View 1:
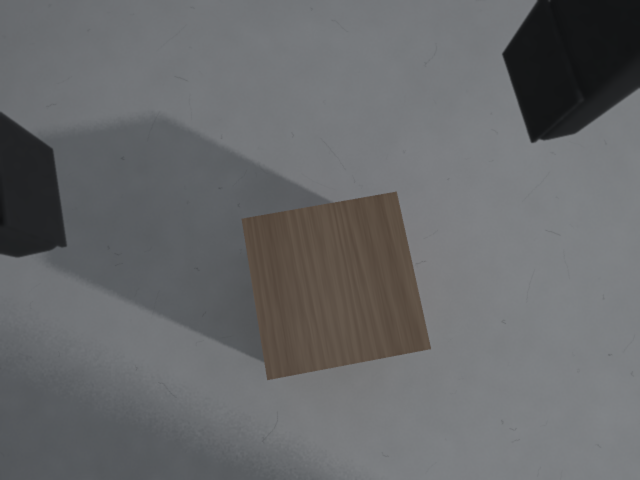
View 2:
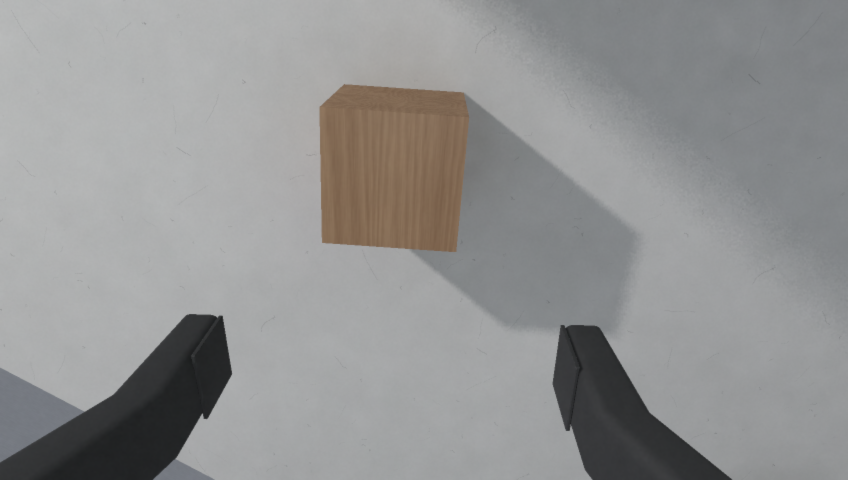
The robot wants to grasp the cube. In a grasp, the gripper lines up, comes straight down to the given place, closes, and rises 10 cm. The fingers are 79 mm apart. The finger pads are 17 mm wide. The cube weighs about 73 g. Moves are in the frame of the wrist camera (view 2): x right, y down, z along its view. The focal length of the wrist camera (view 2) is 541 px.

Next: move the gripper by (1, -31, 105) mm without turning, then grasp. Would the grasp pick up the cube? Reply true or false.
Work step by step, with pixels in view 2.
Open fingertips: (317, 227) and (498, 232)
Their height above the table: 14 mm
Way in: clear.
The fingers overlap it by 36 mm from their tips.
They meet a corner or a slope.
That's too steep for friction to hold.
Answer: false
